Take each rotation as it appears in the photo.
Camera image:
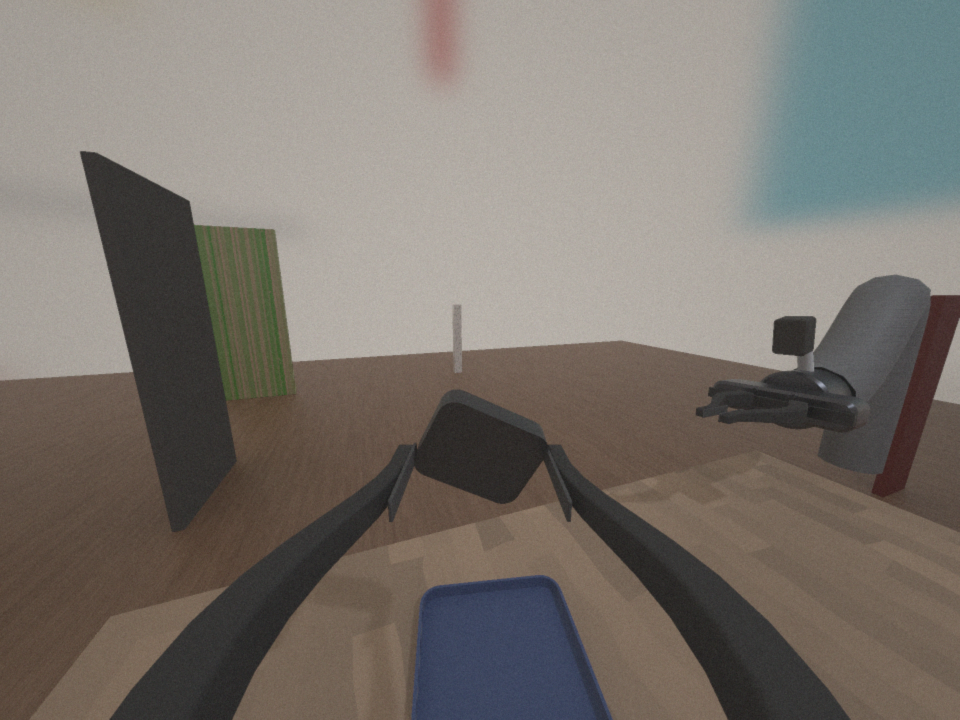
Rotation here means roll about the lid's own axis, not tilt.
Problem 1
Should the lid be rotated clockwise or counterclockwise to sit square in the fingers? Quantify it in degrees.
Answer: counterclockwise, 26.3°

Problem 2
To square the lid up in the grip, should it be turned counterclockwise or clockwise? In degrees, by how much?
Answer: counterclockwise, 26.3°
